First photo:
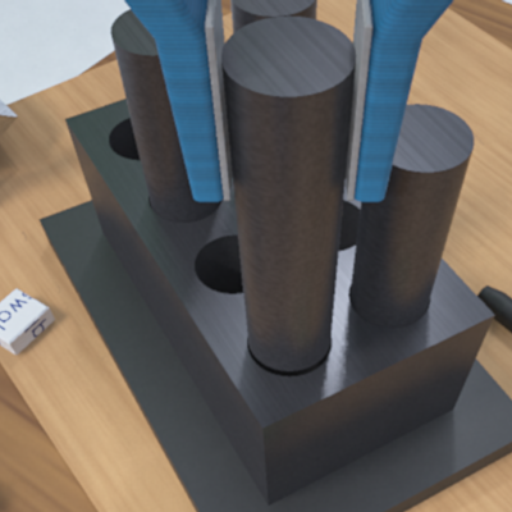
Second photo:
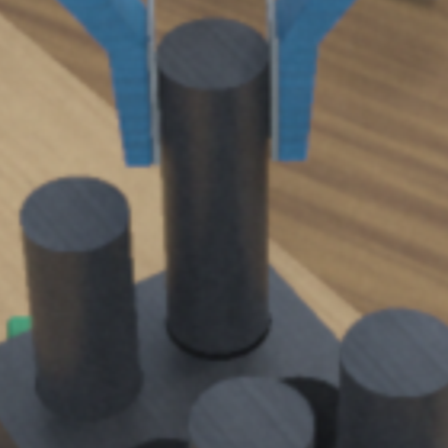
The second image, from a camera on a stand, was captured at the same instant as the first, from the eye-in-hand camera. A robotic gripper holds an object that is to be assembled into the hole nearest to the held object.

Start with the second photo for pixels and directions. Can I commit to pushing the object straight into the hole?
Yes. It's lined up and straight, so guide it straight in.
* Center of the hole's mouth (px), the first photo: (289, 341)
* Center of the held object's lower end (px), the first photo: (289, 336)
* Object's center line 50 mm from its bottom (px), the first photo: (289, 169)
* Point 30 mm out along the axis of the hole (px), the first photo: (289, 255)
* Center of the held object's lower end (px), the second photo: (217, 315)
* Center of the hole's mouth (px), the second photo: (218, 322)
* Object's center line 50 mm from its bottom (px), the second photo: (214, 136)
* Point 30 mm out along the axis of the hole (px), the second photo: (215, 218)
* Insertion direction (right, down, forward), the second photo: [0.07, 0.75, 0.66]
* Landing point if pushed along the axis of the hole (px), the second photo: (218, 322)
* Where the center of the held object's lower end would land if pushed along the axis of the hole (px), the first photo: (289, 341)
